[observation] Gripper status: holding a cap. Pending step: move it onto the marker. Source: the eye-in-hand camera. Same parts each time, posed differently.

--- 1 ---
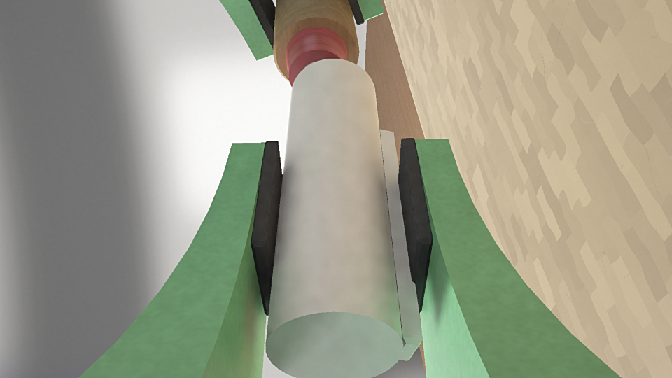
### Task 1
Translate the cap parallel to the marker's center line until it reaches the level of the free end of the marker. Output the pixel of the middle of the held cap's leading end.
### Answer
(332, 87)

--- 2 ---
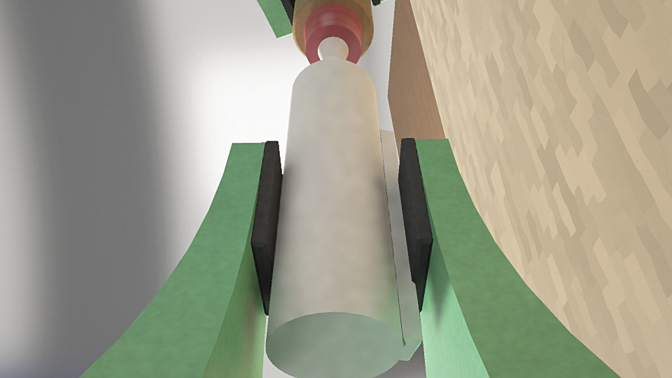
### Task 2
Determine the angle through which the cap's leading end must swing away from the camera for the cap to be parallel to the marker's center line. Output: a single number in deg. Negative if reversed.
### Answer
0
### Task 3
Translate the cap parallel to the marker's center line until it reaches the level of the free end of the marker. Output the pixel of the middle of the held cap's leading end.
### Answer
(333, 64)

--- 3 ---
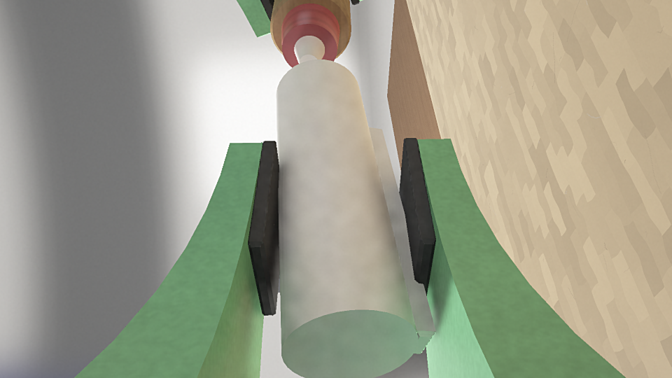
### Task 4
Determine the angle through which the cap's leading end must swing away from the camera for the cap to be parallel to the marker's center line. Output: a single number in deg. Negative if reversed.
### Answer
-1
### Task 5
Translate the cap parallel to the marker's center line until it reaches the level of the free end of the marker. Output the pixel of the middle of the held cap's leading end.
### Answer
(319, 63)

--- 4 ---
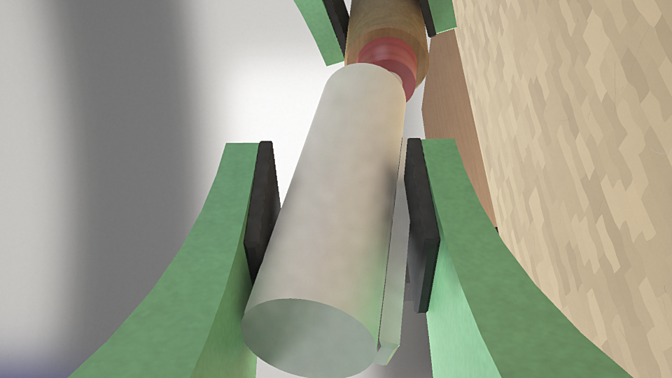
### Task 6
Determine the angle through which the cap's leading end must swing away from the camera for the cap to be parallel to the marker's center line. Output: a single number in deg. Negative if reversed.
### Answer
-1
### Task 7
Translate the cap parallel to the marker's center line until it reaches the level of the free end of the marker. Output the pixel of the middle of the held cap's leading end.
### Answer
(364, 90)

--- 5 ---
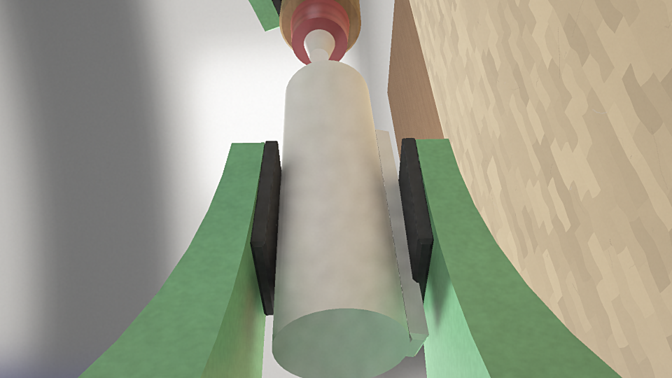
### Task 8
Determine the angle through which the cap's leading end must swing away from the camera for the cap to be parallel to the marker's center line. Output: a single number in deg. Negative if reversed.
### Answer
-1
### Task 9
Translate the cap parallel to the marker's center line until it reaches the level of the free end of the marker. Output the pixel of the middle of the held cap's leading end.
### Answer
(327, 64)

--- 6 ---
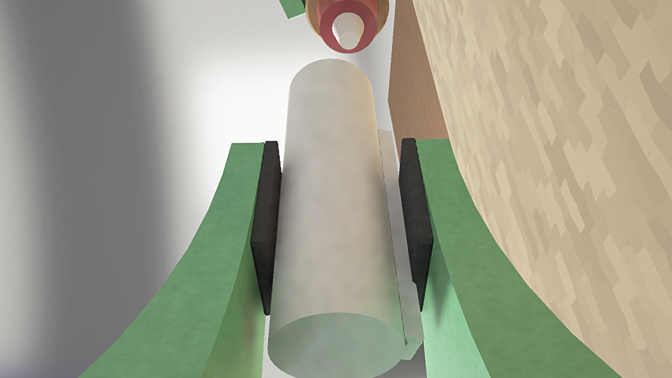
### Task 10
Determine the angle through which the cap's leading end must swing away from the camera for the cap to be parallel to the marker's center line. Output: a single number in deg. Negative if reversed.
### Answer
1
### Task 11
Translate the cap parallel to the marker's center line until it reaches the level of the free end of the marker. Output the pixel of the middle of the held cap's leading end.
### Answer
(330, 64)

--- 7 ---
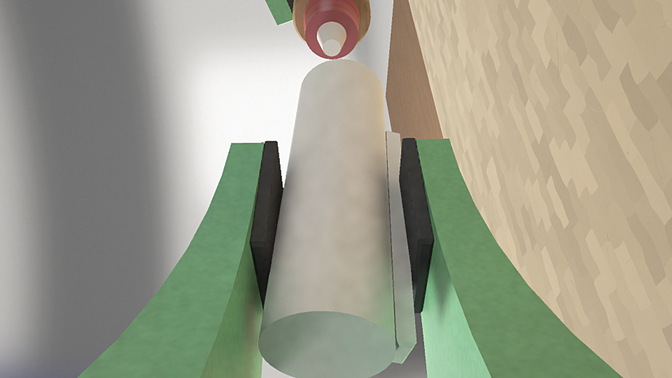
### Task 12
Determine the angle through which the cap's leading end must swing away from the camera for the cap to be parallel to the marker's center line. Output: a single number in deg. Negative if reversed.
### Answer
0
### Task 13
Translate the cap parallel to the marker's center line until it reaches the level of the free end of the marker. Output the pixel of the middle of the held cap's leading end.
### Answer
(340, 48)

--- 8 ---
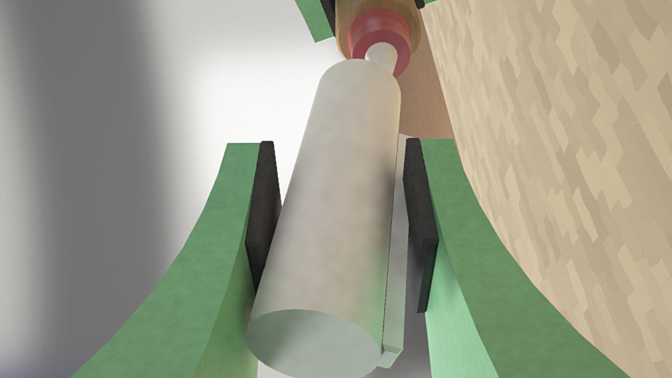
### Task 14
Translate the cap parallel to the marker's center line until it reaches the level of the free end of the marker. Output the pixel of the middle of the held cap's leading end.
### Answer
(357, 78)
